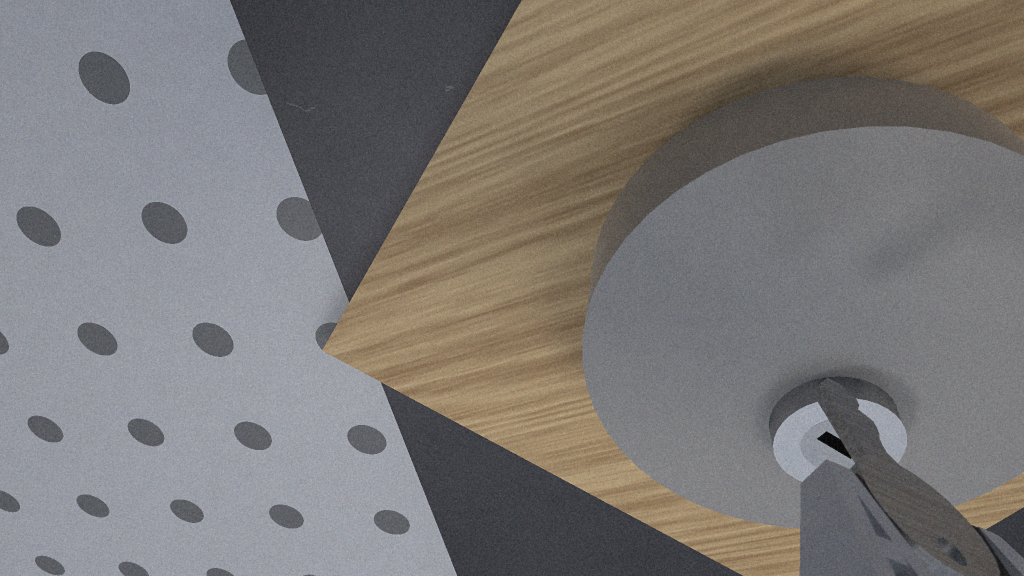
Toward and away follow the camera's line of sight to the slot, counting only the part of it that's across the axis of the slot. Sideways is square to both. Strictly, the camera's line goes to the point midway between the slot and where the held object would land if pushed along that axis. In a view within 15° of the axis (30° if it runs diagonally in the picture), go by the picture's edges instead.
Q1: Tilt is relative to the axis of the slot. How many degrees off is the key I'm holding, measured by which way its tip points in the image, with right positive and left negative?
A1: -11°
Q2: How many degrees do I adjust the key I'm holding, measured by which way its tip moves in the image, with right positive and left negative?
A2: 11°
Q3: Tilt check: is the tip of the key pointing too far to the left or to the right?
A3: left
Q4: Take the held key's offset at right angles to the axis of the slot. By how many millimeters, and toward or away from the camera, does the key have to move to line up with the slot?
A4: 29 mm away from the camera.
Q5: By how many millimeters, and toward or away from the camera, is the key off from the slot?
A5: 29 mm toward the camera.
